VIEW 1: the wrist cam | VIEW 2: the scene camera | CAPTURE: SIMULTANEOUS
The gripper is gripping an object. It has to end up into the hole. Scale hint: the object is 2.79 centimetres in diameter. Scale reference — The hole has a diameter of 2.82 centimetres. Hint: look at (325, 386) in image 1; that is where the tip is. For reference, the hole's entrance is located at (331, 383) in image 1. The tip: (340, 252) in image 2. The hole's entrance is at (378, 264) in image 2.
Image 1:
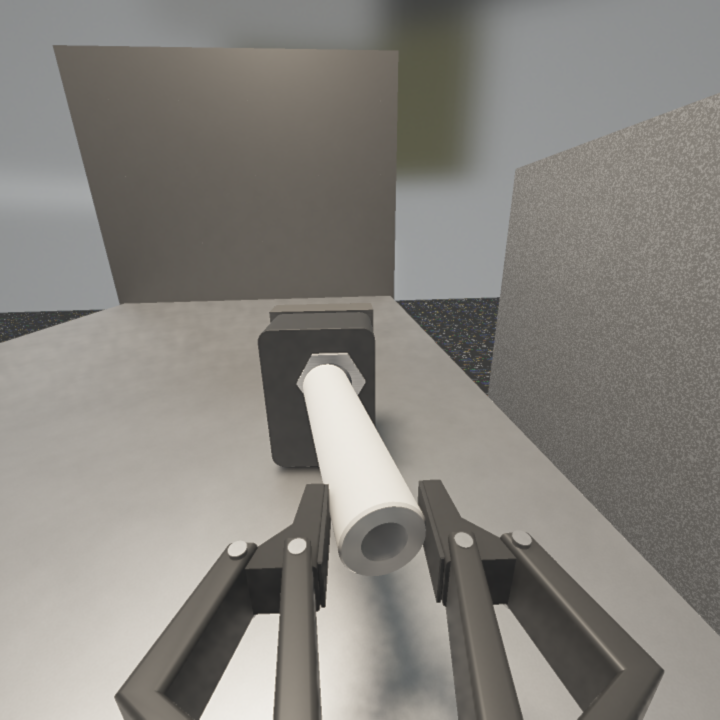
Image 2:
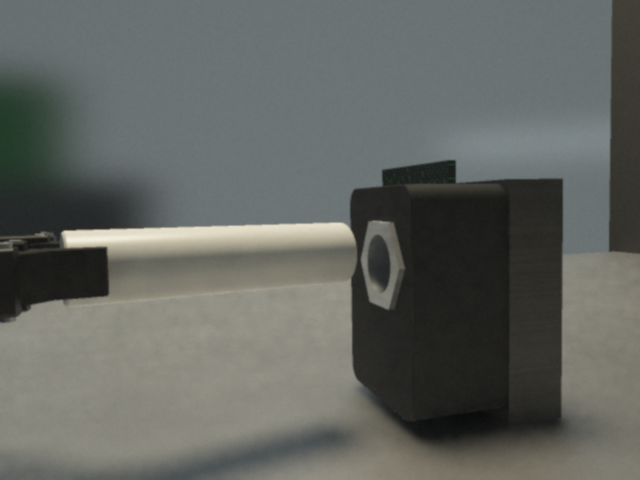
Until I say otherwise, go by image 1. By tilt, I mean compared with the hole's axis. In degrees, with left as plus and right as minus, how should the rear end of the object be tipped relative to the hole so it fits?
+12°
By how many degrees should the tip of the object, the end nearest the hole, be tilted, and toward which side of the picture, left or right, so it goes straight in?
12° to the right
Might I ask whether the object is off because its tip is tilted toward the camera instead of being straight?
No
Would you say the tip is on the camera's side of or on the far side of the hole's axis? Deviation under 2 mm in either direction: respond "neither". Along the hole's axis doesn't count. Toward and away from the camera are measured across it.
camera's side
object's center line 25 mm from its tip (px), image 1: (332, 403)
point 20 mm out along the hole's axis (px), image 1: (329, 396)
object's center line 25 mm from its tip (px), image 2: (293, 255)
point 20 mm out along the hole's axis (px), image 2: (338, 266)
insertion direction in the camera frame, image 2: [0.95, -0.03, 0.30]
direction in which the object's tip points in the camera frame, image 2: [0.87, -0.04, 0.50]
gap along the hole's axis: 18.1 mm
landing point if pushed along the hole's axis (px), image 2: (376, 250)
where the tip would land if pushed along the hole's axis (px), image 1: (327, 374)
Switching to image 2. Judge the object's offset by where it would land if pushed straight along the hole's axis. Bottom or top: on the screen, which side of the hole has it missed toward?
top
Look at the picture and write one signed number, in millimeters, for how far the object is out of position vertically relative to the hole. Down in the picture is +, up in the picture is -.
-6.3 mm
